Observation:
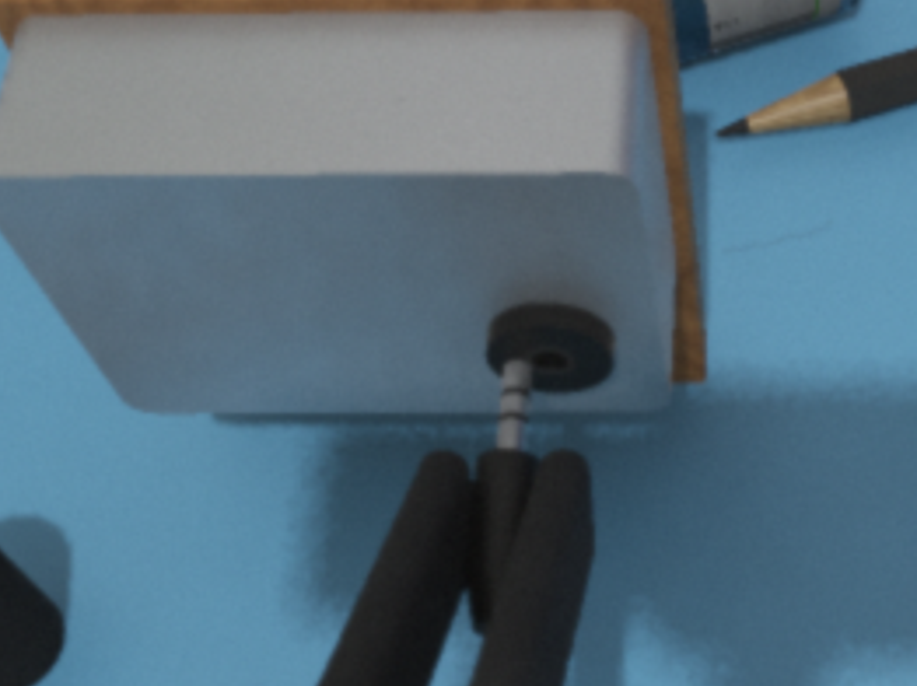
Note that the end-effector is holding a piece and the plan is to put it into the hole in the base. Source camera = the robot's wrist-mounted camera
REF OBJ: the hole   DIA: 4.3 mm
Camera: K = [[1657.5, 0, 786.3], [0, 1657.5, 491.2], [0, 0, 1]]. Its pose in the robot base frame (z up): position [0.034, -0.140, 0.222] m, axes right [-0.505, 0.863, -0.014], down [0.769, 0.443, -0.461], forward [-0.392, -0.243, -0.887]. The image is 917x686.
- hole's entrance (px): (550, 360)
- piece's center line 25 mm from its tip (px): (502, 547)
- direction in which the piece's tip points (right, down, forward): [0.00, -0.89, 0.46]
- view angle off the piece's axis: 59°
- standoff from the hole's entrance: 0.2 mm
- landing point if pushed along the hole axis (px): (518, 363)
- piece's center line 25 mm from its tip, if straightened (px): (502, 547)
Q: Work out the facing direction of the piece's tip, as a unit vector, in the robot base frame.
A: [-0.86, -0.50, 0.00]
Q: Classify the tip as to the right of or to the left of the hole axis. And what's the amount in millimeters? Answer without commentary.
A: left, 3.8 mm
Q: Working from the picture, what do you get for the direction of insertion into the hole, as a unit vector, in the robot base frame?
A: [-0.86, -0.50, 0.00]
